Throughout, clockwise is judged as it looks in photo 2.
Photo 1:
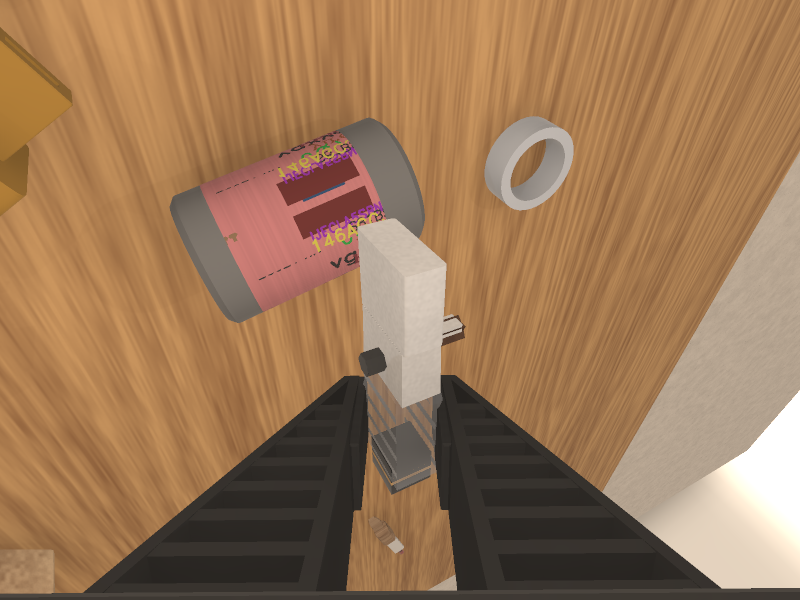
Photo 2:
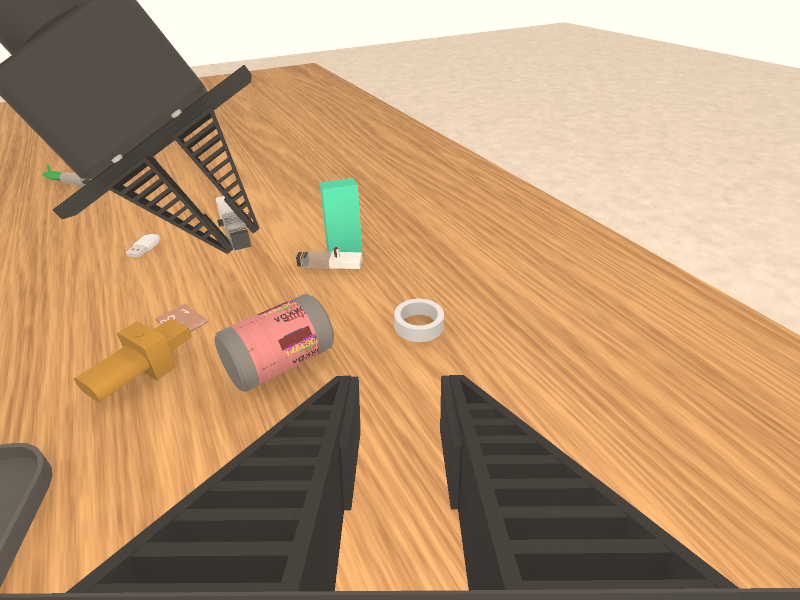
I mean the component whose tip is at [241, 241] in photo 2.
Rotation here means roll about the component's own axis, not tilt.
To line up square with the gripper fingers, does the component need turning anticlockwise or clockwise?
Anticlockwise
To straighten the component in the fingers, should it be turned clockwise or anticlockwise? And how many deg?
Anticlockwise, 27°
